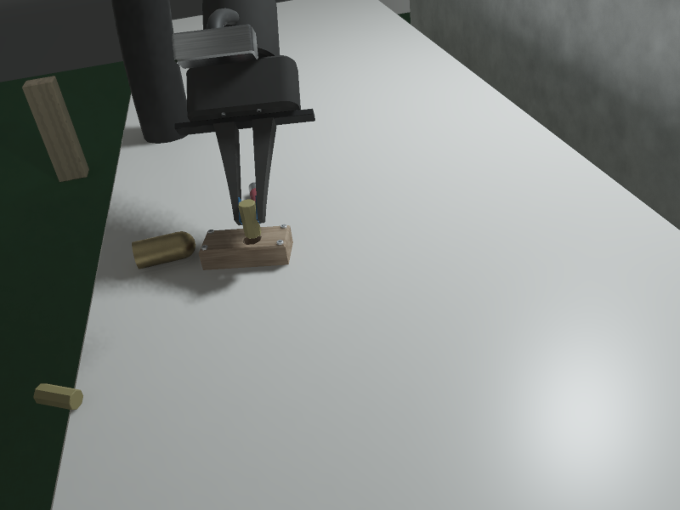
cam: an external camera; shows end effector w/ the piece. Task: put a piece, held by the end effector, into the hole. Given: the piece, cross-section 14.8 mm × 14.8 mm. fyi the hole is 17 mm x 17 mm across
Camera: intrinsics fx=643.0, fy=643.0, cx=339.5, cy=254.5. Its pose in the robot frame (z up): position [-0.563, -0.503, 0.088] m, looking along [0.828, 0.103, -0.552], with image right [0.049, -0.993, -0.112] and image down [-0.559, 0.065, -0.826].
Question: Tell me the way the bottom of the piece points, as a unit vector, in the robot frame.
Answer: [0.00, 0.00, -1.00]

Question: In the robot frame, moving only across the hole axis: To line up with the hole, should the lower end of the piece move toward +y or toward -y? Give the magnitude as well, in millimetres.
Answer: +y, 7 mm

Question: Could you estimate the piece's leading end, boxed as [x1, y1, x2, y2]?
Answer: [246, 230, 260, 238]

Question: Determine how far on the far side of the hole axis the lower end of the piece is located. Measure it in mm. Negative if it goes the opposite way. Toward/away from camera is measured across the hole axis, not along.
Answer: -15

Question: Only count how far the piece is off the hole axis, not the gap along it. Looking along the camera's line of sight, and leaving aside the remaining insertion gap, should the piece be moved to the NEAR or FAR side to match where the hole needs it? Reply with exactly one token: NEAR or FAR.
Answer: FAR

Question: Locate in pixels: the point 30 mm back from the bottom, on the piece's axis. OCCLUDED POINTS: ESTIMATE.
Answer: (247, 206)

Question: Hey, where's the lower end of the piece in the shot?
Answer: (253, 234)

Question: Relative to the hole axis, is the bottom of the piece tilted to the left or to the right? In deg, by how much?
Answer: 0°

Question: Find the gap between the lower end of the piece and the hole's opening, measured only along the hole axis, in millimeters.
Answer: 14 mm

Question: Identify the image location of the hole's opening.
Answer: (251, 239)

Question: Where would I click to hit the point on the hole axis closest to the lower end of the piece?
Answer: (249, 227)

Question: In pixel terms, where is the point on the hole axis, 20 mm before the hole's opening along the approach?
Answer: (247, 221)

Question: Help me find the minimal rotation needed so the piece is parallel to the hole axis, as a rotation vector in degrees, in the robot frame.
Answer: [0, 0, 0]

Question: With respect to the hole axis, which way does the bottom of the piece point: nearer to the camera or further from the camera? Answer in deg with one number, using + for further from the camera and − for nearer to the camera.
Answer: 0

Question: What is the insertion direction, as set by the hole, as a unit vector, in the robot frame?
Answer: [0.00, 0.00, -1.00]

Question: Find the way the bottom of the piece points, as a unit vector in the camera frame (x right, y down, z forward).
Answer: [0.11, 0.83, 0.55]
